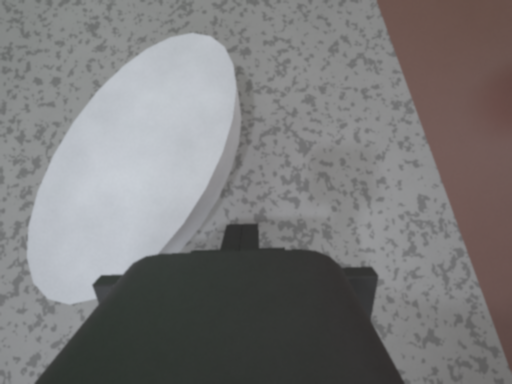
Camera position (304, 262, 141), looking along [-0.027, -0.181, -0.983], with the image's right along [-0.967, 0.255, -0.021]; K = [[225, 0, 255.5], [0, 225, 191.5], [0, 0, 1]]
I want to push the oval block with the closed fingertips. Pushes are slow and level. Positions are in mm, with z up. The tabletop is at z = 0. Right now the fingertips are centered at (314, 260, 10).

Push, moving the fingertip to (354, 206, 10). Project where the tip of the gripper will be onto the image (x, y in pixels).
(156, 165)

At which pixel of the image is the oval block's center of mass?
(152, 163)

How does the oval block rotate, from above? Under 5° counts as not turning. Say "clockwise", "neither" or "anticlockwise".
neither

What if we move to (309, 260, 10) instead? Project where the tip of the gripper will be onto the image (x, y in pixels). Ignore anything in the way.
(251, 233)

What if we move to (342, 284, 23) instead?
(196, 299)

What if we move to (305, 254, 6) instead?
(254, 222)

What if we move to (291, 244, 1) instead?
(273, 201)
